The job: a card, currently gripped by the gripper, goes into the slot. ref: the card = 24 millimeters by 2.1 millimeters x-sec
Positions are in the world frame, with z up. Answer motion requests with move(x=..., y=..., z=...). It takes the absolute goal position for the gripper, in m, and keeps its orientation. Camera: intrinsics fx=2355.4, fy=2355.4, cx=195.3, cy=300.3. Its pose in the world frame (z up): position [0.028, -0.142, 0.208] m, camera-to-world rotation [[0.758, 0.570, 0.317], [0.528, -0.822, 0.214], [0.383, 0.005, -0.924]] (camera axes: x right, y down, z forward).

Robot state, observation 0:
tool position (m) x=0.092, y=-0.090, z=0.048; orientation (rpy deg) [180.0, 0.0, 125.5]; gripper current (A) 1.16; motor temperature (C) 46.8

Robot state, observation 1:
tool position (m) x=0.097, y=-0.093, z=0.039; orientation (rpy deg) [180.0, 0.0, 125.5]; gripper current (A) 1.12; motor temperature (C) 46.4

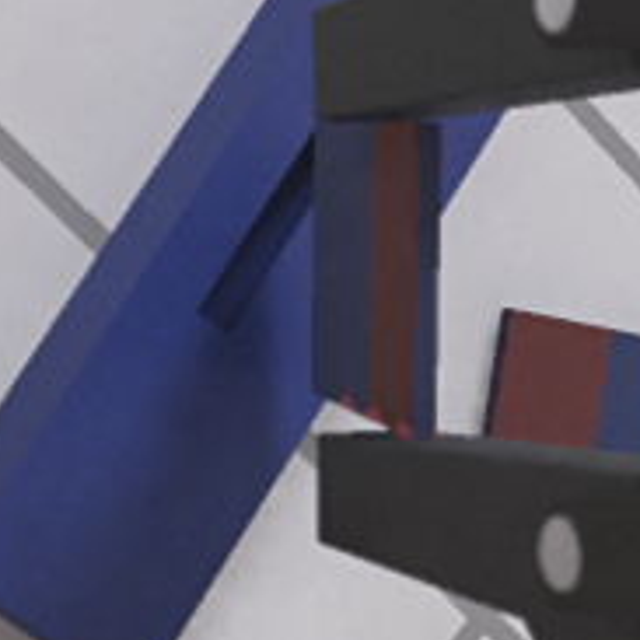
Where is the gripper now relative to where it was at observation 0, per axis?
x=0.005, y=-0.003, z=-0.009
